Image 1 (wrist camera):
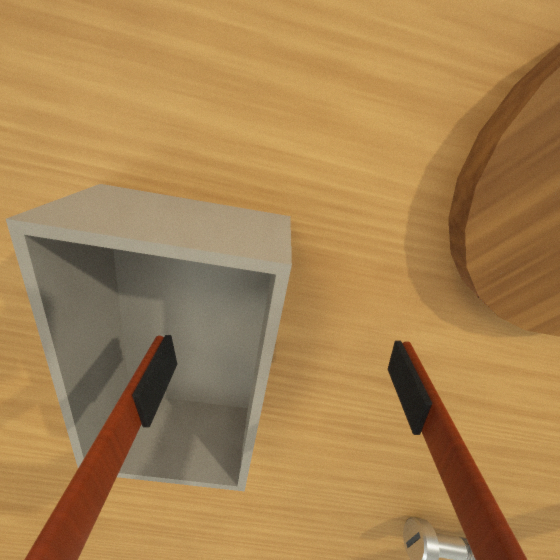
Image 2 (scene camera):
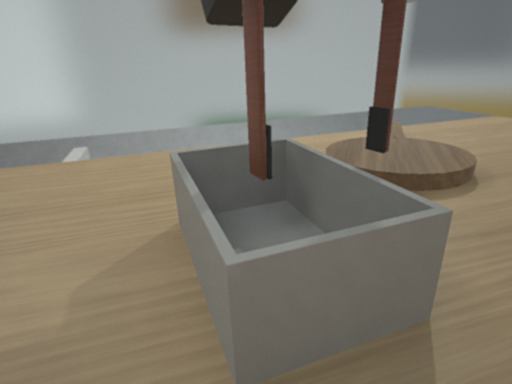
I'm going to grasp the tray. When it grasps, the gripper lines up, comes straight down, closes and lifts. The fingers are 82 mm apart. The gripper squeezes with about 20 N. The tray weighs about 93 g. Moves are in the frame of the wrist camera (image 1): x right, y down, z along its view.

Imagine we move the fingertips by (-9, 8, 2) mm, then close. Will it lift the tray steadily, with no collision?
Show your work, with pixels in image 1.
Open fingertips: (153, 369) and (364, 375)
Their height above the table: 43 mm
Way in: clear.
The fingers overlap it by 5 mm from their tips.
Width at the pads: 5 mm
Once gripped, the pads press on it head-on.
Weight: about 93 g
Center of mass: (182, 343), 41 mm horizontally from the middle of where it's gripped
The pads can hold that.
Answer: Yes

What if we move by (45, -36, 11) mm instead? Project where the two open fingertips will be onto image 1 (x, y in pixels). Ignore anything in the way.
(291, 258) and (489, 262)

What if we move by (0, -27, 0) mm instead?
(173, 277) and (389, 282)

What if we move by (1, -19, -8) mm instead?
(169, 301) and (402, 306)

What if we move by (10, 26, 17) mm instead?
(212, 399) and (399, 404)

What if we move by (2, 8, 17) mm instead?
(192, 357) and (379, 362)

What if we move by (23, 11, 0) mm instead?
(234, 379) and (450, 384)

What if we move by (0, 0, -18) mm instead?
(155, 362) and (411, 368)
